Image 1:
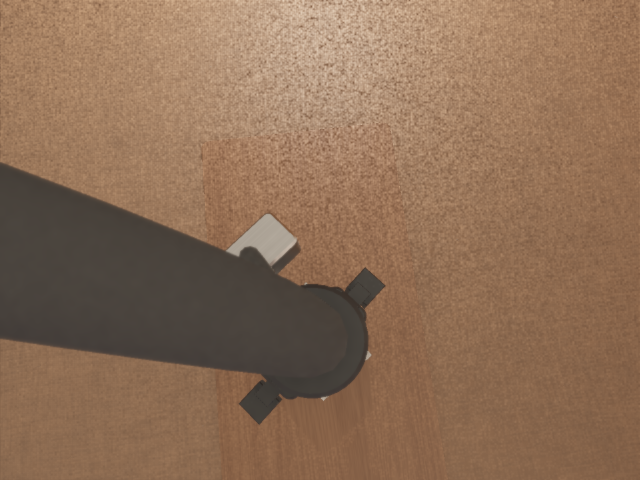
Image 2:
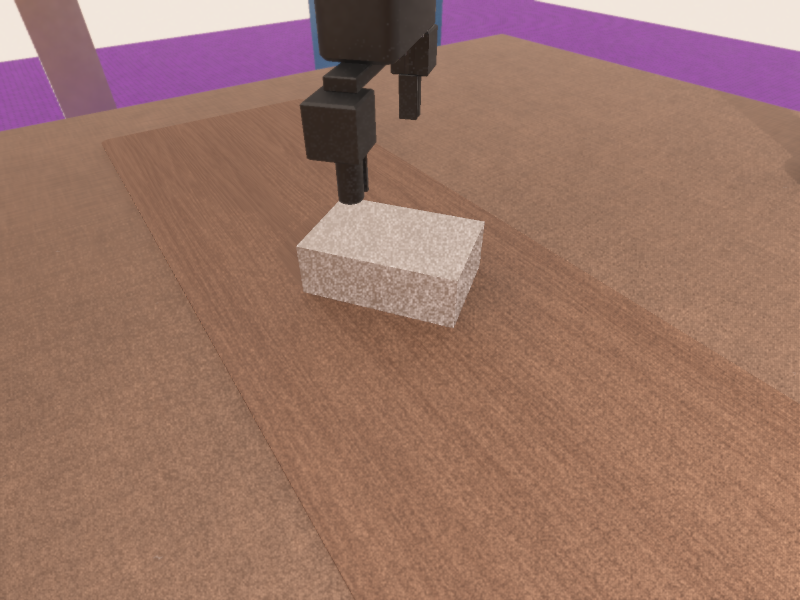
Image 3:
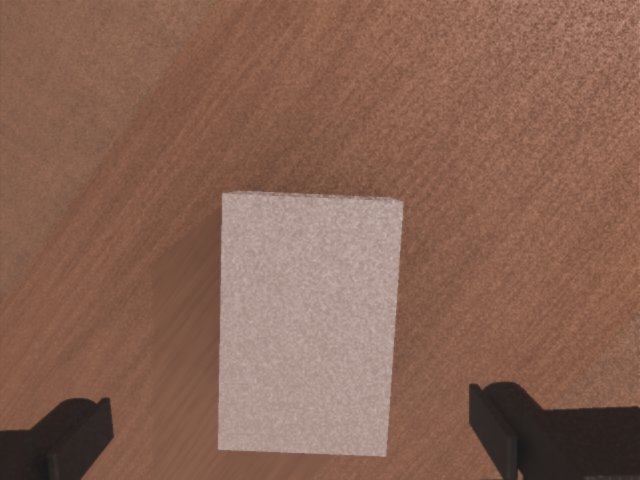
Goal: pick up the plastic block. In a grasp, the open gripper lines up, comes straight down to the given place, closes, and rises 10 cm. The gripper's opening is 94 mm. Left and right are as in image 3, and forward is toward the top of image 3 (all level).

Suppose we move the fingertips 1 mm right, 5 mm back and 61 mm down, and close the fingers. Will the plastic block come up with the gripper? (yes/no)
yes

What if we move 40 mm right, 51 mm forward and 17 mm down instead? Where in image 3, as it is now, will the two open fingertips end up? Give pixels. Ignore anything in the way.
(267, 219) and (596, 206)
